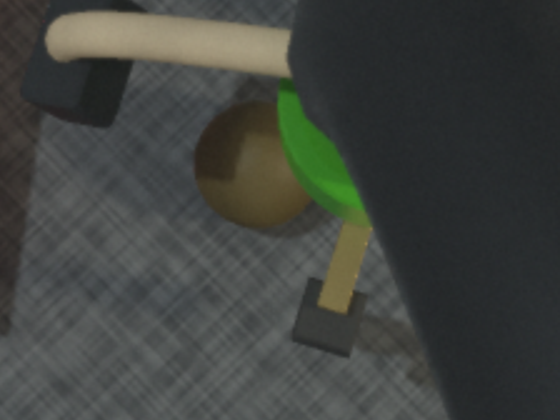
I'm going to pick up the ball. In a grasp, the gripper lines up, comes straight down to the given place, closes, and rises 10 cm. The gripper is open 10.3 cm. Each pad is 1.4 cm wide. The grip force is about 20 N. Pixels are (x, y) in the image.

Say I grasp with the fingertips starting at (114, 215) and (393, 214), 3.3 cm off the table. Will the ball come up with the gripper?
No.
